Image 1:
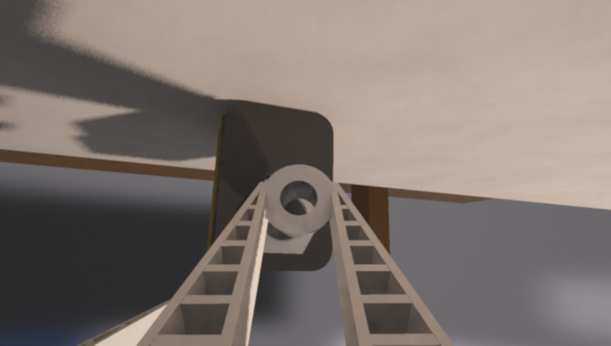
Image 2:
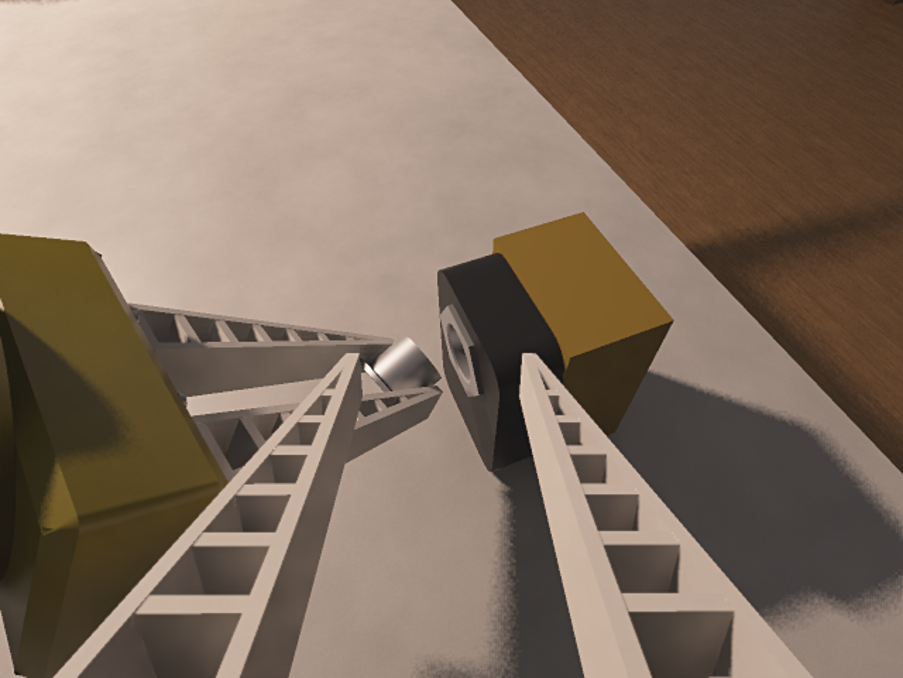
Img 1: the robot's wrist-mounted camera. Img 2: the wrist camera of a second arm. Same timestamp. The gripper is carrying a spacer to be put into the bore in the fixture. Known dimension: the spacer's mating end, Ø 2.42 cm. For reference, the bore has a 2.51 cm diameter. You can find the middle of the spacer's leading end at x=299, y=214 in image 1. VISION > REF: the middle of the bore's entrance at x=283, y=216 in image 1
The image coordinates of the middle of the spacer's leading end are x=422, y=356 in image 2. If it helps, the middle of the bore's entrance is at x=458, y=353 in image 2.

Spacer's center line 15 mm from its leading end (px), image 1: x=298, y=203
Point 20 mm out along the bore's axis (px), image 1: x=294, y=212
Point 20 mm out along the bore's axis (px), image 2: x=413, y=368
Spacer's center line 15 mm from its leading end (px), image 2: x=395, y=380
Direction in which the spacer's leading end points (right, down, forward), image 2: [0.75, -0.64, 0.17]
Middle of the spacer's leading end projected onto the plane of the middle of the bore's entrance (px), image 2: x=454, y=346
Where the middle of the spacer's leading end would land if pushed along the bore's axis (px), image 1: x=291, y=216

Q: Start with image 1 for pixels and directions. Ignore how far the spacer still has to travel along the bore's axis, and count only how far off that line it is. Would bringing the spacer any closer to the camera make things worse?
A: No

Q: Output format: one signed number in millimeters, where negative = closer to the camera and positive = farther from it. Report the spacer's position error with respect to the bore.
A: 3.8

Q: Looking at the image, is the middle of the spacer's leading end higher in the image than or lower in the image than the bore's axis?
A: Lower

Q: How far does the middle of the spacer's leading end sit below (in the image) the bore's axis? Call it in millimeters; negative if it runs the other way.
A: 1.4

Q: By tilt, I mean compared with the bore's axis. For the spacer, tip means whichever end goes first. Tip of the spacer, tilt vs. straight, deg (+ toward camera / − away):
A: -12°

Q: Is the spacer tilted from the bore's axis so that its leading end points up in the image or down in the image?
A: Down

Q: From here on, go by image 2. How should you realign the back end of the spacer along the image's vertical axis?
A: Tilt it up

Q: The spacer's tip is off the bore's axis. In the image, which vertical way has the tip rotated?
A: Up
